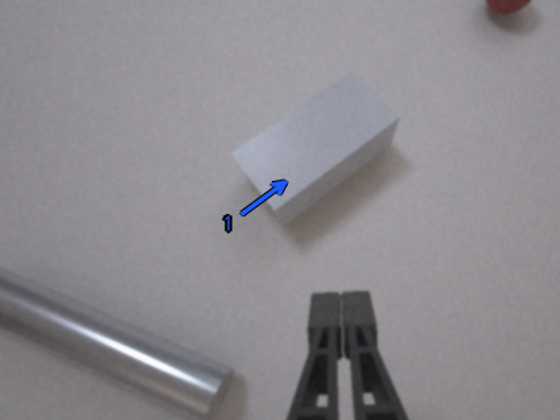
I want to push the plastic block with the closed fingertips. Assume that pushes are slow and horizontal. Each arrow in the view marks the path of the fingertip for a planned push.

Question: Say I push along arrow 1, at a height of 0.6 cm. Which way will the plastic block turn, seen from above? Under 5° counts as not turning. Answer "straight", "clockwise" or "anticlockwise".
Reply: straight
